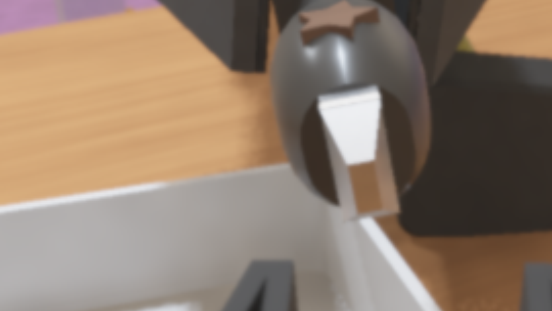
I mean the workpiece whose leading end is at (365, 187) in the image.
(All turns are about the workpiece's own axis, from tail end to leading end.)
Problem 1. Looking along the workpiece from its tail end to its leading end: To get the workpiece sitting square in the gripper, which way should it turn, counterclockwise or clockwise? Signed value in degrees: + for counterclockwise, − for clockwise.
+16
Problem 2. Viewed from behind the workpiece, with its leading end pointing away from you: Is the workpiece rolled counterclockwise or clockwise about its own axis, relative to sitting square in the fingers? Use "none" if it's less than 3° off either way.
clockwise
